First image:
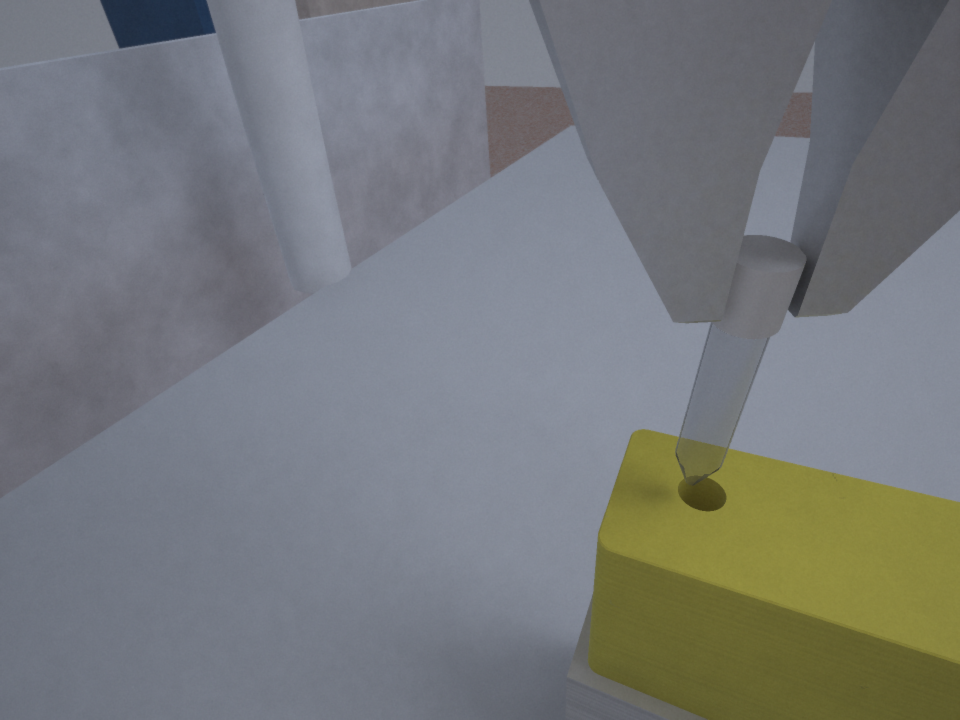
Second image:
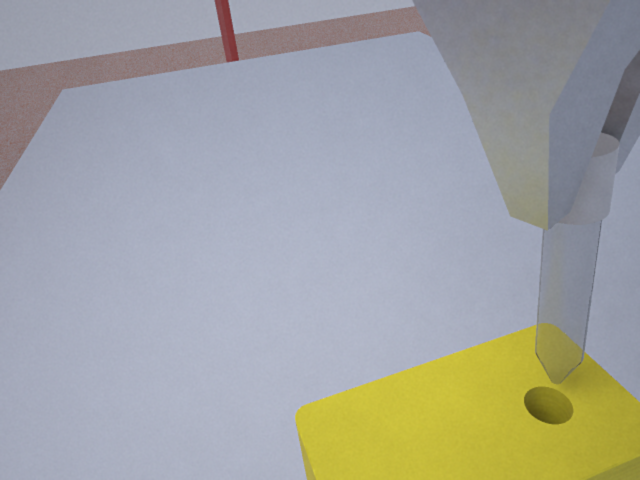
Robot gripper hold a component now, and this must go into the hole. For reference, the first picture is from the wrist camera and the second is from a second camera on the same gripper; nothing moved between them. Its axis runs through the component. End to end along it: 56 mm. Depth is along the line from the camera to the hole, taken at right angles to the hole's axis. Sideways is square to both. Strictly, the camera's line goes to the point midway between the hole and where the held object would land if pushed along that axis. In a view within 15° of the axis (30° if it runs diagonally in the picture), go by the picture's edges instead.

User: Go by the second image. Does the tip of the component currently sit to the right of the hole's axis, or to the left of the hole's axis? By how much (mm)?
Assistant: Right, 0.4 mm

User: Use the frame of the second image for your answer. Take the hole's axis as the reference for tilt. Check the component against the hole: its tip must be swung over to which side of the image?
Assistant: Left

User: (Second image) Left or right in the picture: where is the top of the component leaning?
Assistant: Left

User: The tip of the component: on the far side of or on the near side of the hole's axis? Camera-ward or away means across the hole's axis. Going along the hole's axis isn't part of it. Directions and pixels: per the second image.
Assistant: Far side

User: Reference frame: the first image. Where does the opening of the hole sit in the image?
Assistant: [701, 492]

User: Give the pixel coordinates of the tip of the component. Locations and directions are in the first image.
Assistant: [690, 481]

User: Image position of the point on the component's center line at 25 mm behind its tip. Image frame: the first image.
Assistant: [717, 398]

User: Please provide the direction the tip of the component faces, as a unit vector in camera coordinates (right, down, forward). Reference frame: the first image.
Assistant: [0.05, 0.76, 0.65]

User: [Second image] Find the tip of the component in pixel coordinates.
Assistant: [556, 380]

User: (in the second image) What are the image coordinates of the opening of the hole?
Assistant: [548, 404]

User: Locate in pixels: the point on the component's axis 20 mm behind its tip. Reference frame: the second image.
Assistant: [563, 311]

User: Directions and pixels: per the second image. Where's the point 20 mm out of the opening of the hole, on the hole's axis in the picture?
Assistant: [563, 340]

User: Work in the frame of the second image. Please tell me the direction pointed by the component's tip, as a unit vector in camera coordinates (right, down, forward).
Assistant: [0.17, 0.84, 0.52]

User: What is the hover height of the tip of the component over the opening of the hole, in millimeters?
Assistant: 4.8 mm

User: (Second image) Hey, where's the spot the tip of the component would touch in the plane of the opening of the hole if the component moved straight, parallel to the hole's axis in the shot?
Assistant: [552, 394]

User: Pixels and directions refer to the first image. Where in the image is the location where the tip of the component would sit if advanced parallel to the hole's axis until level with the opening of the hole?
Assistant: [687, 495]
